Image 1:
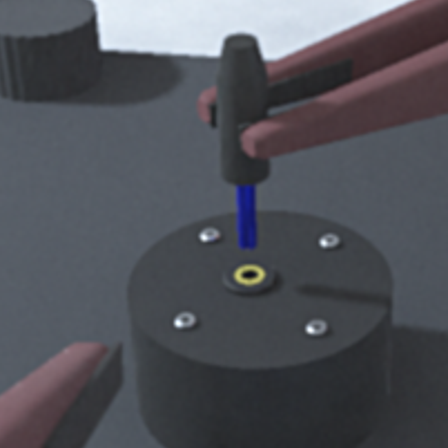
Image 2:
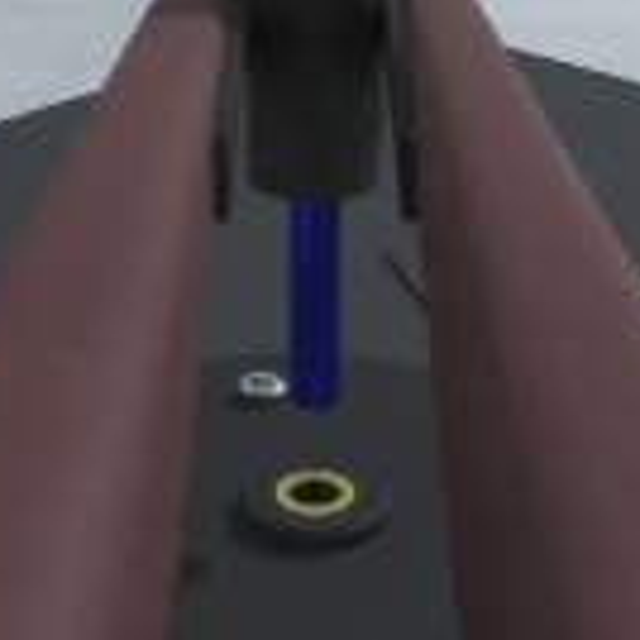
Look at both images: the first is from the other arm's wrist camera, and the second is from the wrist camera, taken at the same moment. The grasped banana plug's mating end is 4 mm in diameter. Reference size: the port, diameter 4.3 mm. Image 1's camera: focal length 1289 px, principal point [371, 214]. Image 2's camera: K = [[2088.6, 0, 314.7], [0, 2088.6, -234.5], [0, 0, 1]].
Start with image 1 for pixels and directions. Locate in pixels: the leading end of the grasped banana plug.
[248, 247]

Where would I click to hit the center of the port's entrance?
[249, 274]

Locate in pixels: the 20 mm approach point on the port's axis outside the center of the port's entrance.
[246, 194]

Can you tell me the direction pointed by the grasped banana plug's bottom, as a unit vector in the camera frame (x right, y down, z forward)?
[-0.02, 0.84, 0.55]

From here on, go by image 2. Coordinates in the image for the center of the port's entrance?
[315, 493]

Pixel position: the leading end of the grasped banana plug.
[315, 403]

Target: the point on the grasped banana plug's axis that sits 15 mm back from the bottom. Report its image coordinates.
[315, 214]

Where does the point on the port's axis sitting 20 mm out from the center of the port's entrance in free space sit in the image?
[315, 243]

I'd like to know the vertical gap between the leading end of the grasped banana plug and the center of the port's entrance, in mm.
7.2

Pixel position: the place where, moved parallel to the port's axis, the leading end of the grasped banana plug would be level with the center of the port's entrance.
[315, 492]

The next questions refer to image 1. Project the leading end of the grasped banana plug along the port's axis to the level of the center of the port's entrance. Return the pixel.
[249, 275]
